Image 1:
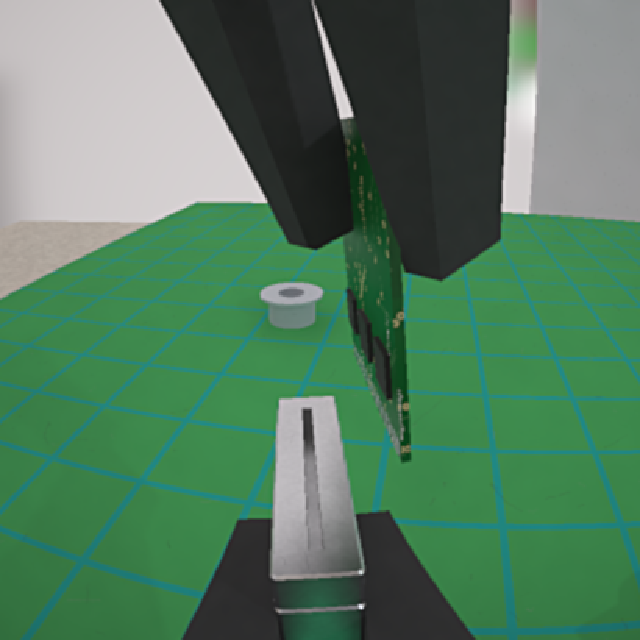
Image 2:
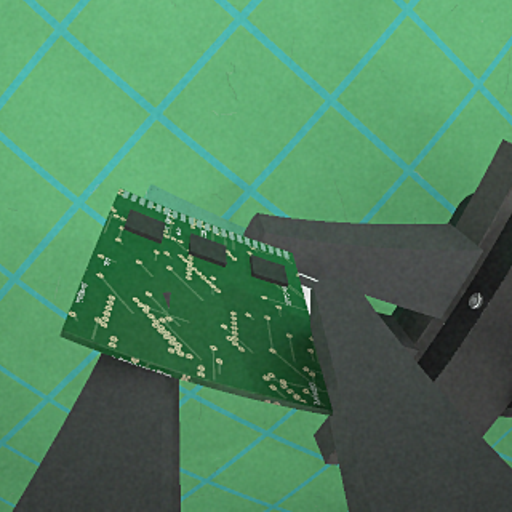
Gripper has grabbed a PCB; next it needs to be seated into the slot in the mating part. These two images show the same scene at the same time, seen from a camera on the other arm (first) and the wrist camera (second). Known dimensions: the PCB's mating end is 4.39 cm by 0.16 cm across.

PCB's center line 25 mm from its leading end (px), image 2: (205, 283)
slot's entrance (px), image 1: (310, 465)
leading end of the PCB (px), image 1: (377, 399)
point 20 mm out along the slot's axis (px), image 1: (304, 363)
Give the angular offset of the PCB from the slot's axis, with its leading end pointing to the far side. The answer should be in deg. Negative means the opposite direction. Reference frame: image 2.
-5
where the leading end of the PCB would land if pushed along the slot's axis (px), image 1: (377, 426)
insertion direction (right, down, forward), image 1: [0.02, 0.97, 0.23]
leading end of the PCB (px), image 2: (206, 225)
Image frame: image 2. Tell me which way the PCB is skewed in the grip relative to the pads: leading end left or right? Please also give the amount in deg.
0 degrees
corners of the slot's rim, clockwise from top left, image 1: (301, 408), (312, 407), (323, 549), (308, 550)
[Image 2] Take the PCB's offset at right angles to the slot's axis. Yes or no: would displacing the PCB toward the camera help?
No
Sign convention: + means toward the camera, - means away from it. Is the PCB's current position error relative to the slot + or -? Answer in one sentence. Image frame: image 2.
The error is +.
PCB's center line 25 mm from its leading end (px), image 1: (367, 277)
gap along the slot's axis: 6.2 mm
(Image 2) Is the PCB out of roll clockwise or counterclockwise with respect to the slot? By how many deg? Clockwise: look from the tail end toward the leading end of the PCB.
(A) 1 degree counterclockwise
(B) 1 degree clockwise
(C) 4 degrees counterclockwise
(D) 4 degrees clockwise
C
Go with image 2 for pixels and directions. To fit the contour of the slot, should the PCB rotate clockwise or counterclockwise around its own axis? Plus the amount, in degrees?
clockwise, 4 degrees
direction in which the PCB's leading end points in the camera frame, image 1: [0.09, 0.96, 0.27]
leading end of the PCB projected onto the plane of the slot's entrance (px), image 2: (207, 216)
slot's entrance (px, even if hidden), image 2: (227, 280)
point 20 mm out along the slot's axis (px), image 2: (230, 321)
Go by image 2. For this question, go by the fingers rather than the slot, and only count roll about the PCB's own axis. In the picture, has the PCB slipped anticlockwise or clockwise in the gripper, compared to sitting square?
clockwise
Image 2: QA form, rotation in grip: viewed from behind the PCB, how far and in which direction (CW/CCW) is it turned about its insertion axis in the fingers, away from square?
27° CW
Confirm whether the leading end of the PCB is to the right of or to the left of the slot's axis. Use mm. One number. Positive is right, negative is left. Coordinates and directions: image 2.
-5.0
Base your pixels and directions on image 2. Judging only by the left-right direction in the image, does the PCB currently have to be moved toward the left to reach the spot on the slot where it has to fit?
No
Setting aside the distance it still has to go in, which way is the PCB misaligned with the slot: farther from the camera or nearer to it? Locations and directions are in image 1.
Farther
